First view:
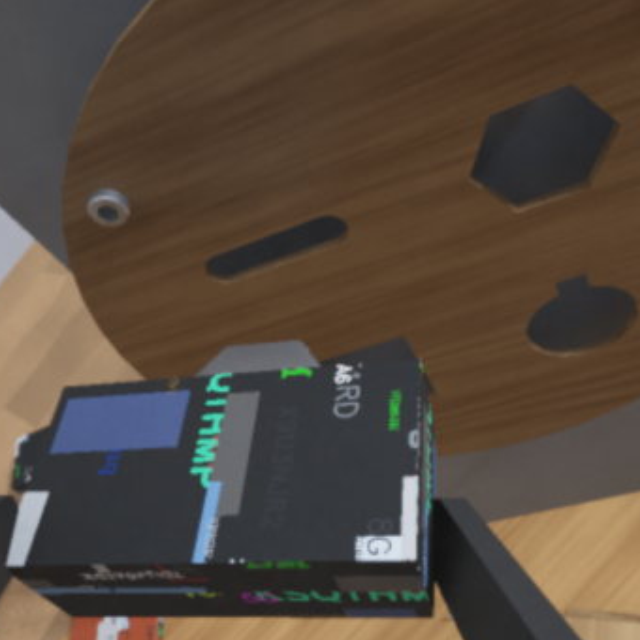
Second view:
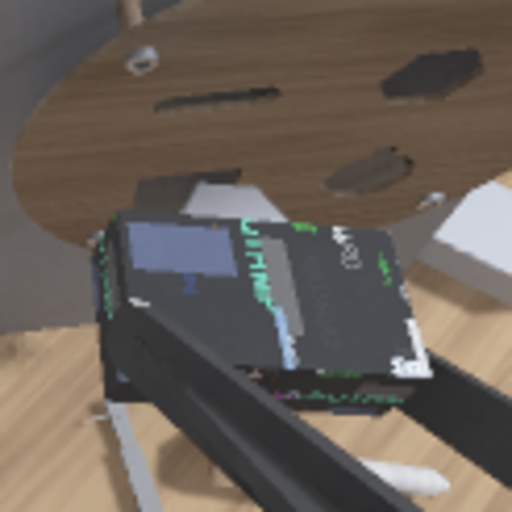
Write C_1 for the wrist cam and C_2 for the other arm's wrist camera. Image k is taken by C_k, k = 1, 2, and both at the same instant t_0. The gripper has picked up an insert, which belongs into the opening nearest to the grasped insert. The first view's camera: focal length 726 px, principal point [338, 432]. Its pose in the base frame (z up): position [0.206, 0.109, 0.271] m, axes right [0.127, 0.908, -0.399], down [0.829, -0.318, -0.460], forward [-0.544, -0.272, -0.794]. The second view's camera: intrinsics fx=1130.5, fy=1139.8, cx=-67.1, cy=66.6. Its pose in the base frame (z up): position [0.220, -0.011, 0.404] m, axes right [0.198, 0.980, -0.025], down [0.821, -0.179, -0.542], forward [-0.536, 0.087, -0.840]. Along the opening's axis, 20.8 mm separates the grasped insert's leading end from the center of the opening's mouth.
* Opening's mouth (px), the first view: [274, 250]
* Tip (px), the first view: [263, 347]
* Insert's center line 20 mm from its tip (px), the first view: [246, 443]
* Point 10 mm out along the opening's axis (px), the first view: [274, 291]
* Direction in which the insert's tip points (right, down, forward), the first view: [0.08, -0.83, 0.55]
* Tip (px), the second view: [226, 188]
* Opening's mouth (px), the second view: [217, 101]
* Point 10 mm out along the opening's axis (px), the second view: [228, 140]
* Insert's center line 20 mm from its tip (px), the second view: [242, 271]
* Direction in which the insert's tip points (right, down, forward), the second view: [-0.01, -0.79, 0.62]
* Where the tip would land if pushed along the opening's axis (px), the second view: [203, 105]
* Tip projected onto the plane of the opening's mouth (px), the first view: [264, 260]

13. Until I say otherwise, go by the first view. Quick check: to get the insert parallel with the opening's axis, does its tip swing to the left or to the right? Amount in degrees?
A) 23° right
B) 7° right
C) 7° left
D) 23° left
C

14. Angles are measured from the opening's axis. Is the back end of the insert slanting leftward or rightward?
It slants leftward.

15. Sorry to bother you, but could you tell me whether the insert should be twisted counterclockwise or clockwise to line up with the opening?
Counterclockwise

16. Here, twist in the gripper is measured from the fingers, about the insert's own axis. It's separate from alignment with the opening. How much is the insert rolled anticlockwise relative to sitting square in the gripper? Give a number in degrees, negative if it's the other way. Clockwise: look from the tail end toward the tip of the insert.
19

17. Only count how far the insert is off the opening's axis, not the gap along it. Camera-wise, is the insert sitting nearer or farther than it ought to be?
farther

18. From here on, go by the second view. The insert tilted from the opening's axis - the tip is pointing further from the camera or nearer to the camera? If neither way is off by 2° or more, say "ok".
Further

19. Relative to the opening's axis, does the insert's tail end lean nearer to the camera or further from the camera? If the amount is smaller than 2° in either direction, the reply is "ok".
Nearer
